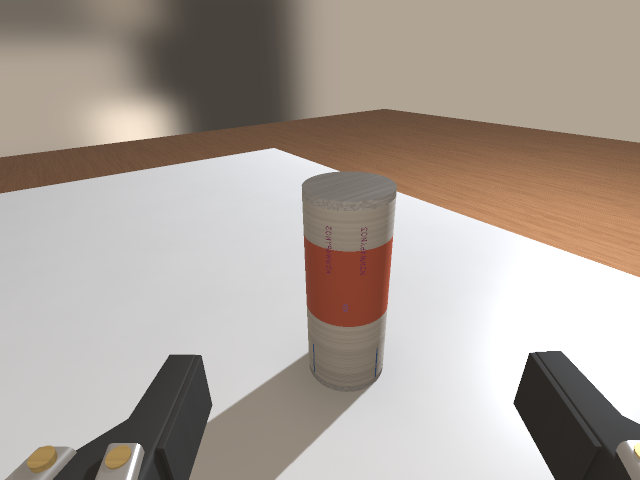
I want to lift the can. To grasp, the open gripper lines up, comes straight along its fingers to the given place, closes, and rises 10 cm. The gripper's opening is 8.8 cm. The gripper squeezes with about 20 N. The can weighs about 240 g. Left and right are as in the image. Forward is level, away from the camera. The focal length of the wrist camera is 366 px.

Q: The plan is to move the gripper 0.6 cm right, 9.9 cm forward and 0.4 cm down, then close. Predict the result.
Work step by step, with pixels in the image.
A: Open fingertips: (271, 237) and (438, 235)
Their height above the table: 11.3 cm
Way in: clear.
The fingers overlap it by 0.3 cm from their tips.
They meet a corner or a slope.
That's too steep for friction to hold.
Answer: It slips out as the fingers close.

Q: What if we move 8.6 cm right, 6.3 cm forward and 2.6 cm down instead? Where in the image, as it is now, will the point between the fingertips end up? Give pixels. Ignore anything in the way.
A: (532, 309)
